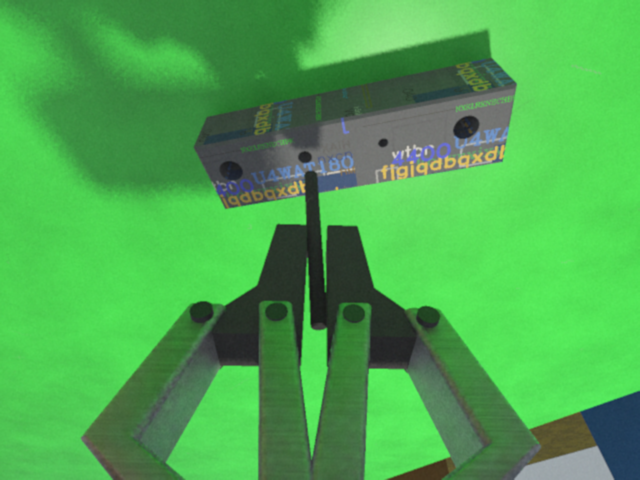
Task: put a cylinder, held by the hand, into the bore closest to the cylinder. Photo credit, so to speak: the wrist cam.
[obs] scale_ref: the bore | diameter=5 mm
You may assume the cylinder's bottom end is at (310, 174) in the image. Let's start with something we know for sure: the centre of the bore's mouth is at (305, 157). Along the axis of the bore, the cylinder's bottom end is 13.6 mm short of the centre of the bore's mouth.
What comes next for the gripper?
Swing the cylinder's tail end 2.7° left and 10.2° closer to the camera, pivoting on its tip. Shift the cylinder 2.0 mm left and 2.4 mm farther from the camera. Then guide it straight in.
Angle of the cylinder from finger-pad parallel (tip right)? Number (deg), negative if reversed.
-3.9
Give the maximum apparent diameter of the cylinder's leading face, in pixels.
11
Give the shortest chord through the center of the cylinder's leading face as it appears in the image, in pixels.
8
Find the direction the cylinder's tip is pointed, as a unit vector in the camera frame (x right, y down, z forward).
[-0.05, -0.82, 0.56]
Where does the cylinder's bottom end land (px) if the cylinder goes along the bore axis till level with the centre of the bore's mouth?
(310, 151)
